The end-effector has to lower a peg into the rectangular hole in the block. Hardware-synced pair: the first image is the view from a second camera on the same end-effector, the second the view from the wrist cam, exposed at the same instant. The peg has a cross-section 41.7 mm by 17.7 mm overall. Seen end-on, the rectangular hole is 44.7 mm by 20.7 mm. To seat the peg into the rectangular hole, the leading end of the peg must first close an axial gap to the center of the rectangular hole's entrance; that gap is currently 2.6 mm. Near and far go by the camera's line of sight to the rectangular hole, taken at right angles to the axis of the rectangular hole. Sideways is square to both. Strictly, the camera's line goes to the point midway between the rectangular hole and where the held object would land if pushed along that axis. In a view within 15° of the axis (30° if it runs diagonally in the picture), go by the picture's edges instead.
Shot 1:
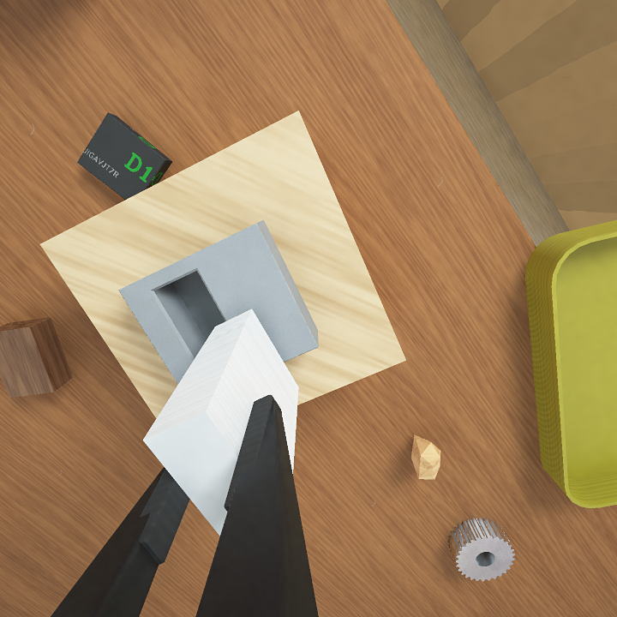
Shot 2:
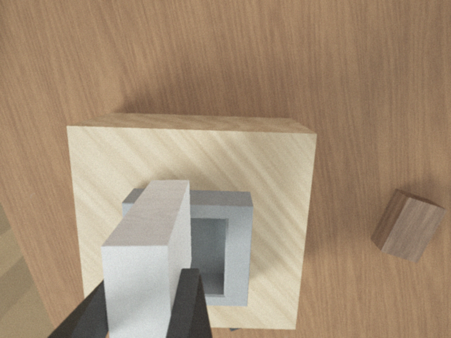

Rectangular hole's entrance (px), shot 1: x=201, y=327
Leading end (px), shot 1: x=258, y=357
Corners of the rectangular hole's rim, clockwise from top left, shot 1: x=152, y=291, x=196, y=271, x=246, y=361, x=205, y=379
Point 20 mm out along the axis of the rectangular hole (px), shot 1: x=185, y=345
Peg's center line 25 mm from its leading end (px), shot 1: x=248, y=390
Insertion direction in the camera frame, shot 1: [0.00, -0.27, 0.96]
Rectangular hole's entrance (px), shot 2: x=205, y=258
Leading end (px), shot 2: x=172, y=221
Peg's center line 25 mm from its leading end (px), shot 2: x=164, y=244
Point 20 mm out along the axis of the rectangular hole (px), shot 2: x=202, y=282
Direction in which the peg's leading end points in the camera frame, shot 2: [-0.03, -0.22, 0.97]
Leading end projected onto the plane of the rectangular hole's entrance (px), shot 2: x=173, y=218
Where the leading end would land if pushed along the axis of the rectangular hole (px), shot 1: x=258, y=355
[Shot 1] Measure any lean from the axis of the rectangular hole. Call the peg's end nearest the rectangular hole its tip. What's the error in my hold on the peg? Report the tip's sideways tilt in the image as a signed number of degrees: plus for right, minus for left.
-2°
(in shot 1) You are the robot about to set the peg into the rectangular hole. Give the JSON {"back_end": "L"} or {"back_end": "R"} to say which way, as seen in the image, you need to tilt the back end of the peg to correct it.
{"back_end": "L"}
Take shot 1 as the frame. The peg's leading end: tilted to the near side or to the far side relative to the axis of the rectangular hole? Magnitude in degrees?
Near side, 3°
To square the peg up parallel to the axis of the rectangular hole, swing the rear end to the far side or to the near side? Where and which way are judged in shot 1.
Near side
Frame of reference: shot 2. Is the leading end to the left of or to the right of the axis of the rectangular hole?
Left
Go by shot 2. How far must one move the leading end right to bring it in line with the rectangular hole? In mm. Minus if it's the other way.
20.5
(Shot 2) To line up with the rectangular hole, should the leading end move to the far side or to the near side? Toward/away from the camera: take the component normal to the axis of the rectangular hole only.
Far side
